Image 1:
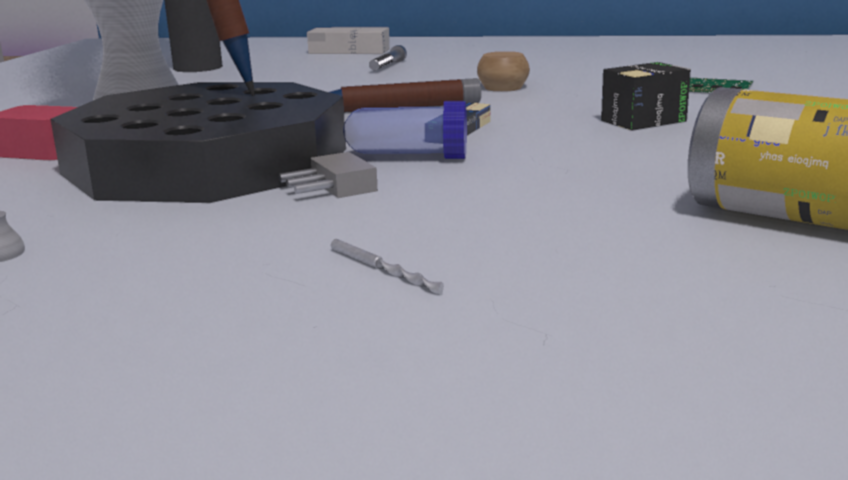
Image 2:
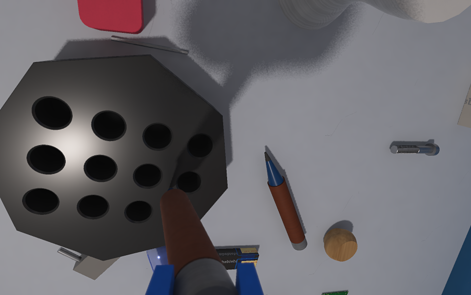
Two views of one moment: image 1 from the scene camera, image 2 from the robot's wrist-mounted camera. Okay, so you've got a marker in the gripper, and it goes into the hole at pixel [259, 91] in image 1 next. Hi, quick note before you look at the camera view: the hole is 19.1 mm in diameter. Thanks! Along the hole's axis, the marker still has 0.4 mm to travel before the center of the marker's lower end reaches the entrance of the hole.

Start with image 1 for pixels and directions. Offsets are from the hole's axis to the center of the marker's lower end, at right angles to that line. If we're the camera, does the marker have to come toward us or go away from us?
away from us
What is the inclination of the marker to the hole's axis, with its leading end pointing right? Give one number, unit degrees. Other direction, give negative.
+12
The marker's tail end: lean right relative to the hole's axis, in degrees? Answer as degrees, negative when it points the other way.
-12
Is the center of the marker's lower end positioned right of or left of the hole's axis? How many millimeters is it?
left, 4.1 mm
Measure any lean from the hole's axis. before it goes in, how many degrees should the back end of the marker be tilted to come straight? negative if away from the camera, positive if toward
+9°
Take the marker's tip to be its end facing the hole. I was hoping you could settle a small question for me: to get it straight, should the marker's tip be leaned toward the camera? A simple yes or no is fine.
No
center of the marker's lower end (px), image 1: [253, 95]
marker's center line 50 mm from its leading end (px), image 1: [227, 14]
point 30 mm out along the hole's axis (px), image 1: [255, 42]
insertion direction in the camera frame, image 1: [0.03, 0.94, 0.35]
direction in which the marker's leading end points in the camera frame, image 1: [0.27, 0.93, 0.23]
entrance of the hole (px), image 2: [189, 183]
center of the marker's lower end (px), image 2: [170, 188]
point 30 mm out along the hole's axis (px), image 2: [194, 203]
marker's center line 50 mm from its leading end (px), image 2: [176, 209]
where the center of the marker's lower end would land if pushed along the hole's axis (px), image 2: [170, 188]
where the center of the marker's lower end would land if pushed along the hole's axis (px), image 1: [253, 96]
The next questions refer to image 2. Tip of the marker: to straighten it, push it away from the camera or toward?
Toward
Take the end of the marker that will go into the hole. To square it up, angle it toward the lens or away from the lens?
Toward the lens
